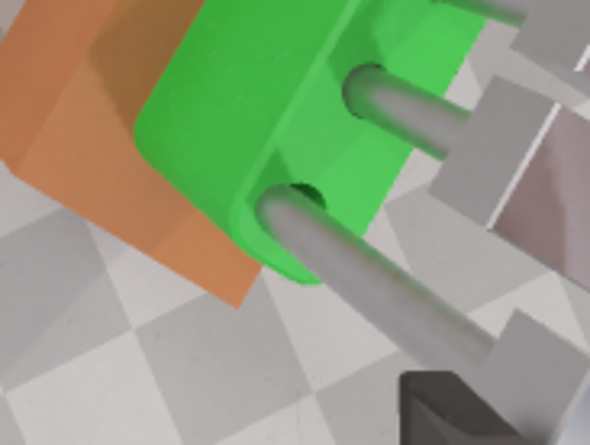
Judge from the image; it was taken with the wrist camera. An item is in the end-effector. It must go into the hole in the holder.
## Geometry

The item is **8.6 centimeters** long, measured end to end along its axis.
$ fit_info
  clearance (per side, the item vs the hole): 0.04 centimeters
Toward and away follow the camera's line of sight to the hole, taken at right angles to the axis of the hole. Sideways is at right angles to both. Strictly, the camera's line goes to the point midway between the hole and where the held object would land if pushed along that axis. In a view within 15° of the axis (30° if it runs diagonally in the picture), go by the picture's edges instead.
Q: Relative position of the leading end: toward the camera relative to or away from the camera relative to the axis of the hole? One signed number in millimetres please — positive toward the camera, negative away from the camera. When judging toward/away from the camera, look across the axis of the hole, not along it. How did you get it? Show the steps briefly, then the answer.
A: Leading end at [280, 210], hole at [299, 211]
Gap along the axis ≈ 0.3 mm
Pushed straight in, it lands at [279, 210]
Its miss has a component of 16.5 px toward the camera
Scale that way ≈ 5.06 px/mm
Offset = 16.5 / 5.06 = 3.3 mm
So: 3.3

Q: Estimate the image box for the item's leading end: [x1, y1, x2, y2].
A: [255, 184, 306, 237]

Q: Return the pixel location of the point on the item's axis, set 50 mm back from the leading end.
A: [441, 339]

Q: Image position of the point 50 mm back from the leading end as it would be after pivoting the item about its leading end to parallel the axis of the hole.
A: [447, 344]
